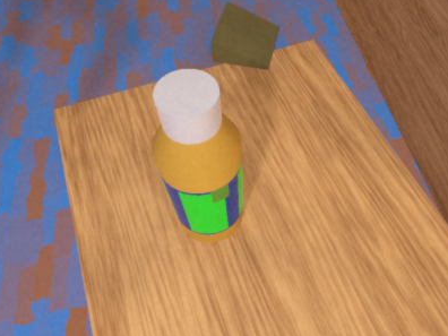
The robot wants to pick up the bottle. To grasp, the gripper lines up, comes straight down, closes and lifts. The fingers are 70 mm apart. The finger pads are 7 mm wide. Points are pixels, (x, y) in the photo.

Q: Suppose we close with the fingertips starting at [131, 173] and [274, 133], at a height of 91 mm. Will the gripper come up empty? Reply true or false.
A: true
